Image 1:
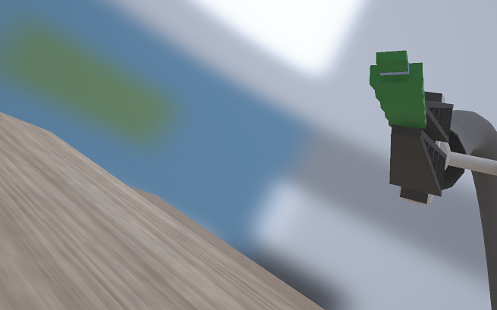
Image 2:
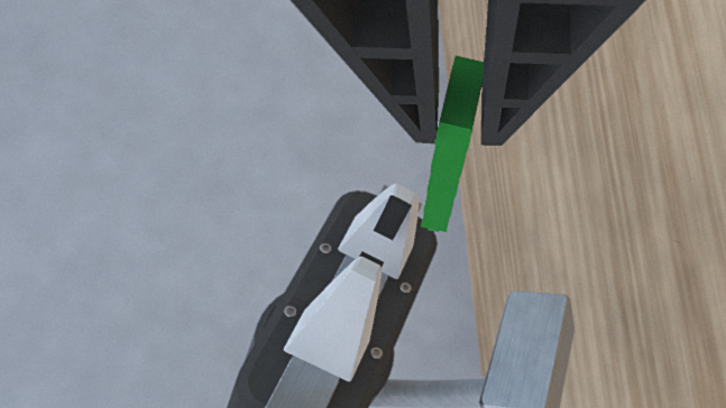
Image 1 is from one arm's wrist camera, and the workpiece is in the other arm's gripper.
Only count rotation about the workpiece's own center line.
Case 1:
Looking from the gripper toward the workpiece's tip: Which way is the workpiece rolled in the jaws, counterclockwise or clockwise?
clockwise
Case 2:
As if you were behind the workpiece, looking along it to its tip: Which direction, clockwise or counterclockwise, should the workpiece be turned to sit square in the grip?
counterclockwise
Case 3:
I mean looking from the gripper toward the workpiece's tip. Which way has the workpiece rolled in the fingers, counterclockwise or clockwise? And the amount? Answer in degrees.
clockwise, 10°
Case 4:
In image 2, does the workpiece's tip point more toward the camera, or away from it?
away
